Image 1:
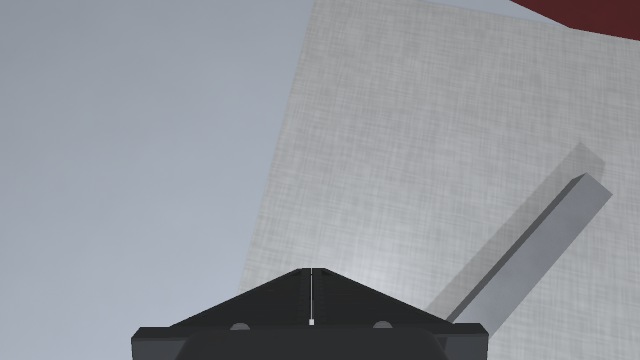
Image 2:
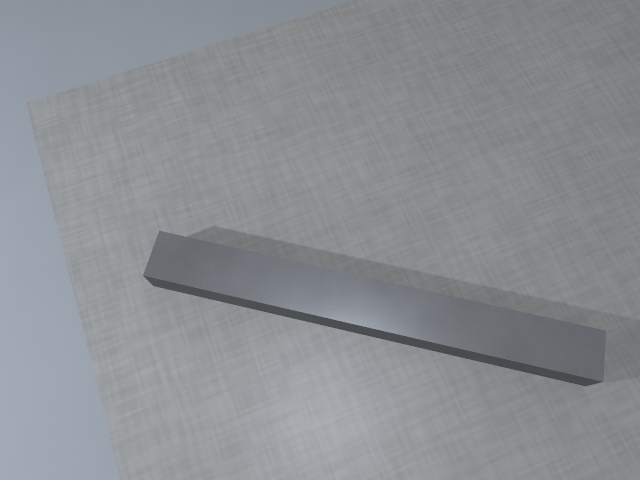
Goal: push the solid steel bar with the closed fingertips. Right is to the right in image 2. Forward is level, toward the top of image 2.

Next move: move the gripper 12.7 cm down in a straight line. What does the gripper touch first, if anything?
Nothing
